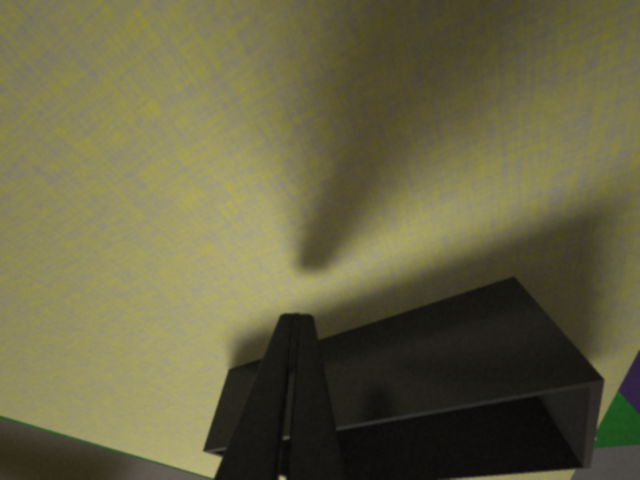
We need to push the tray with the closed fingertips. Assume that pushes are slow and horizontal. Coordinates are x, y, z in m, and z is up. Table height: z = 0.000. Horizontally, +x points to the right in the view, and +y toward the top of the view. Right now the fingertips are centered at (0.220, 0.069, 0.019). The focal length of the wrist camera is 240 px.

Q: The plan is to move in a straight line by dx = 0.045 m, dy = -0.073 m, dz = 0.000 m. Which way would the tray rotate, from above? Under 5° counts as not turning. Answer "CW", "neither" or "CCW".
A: neither
